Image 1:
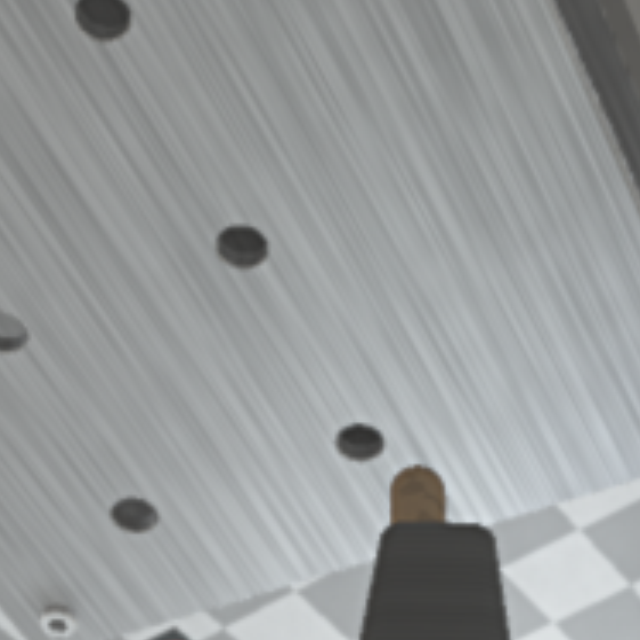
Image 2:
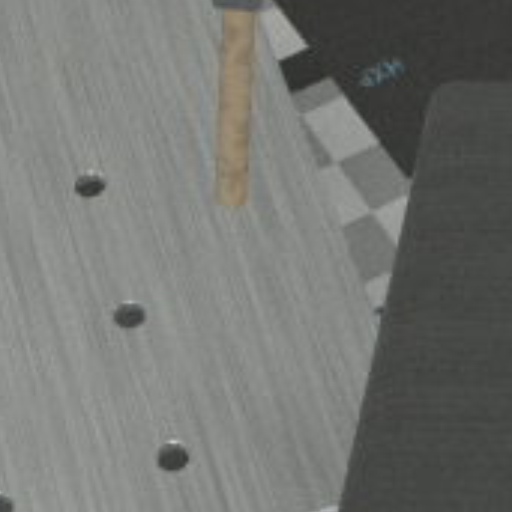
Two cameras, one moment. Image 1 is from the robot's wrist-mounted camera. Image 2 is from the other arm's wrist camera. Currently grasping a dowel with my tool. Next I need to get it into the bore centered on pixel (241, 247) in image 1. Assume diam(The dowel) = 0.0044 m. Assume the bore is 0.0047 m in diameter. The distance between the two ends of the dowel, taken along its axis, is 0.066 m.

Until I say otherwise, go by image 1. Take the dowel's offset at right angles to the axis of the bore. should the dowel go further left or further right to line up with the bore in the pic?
further left
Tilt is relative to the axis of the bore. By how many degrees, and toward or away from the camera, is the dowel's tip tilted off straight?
20 degrees, away from the camera.
